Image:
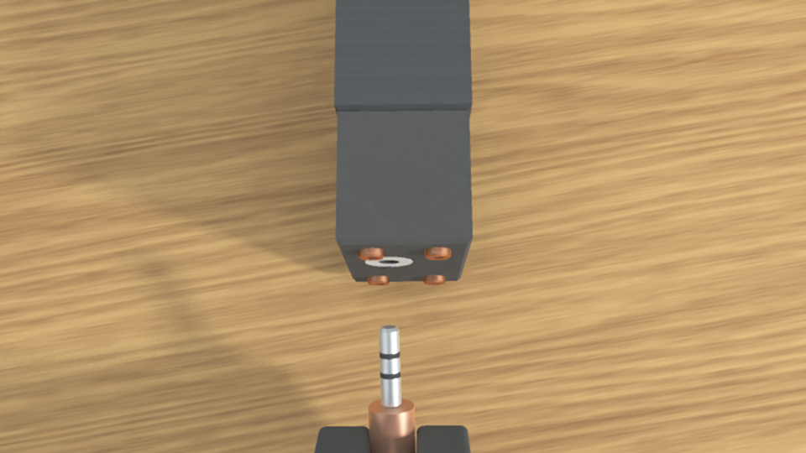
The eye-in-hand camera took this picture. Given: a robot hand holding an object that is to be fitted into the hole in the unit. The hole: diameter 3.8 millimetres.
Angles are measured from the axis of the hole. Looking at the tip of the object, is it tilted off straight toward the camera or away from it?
Toward

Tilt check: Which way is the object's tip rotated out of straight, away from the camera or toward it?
The tip is rotated 21.7° toward the camera.

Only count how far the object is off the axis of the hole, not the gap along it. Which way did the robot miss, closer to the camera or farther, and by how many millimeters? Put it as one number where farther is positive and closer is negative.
-2.9 mm

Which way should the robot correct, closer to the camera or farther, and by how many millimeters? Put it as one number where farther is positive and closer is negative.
+2.9 mm

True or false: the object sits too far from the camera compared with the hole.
False

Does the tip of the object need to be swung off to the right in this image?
Yes.

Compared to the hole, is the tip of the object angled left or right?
Left.
